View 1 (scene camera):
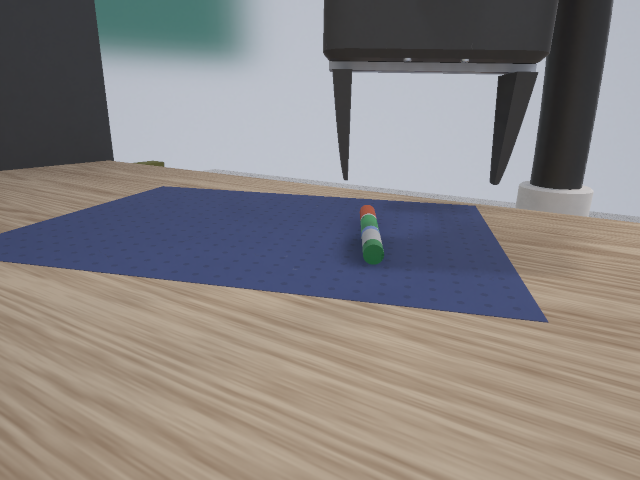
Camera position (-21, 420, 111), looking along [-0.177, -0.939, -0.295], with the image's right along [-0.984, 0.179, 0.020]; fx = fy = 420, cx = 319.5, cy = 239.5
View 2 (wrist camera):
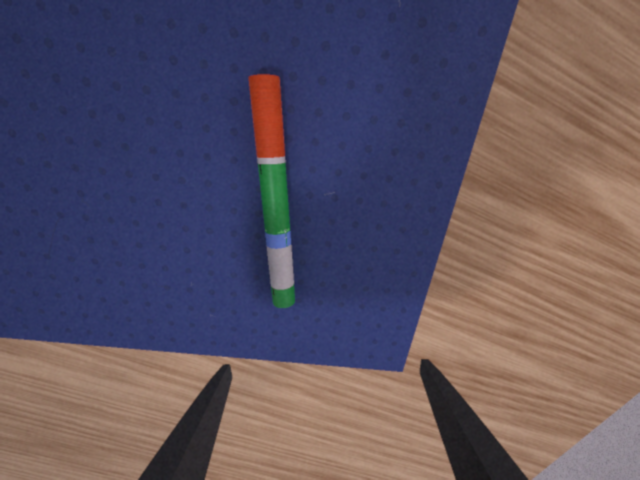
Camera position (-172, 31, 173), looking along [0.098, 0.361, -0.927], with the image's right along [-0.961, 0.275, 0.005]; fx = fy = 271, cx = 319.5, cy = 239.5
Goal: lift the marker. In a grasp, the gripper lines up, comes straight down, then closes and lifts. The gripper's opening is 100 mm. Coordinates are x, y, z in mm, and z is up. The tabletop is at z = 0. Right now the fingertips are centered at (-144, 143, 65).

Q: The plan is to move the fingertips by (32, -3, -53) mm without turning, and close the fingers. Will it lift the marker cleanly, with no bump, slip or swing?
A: No.

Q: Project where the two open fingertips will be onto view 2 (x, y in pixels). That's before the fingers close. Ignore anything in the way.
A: (211, 315) and (349, 311)
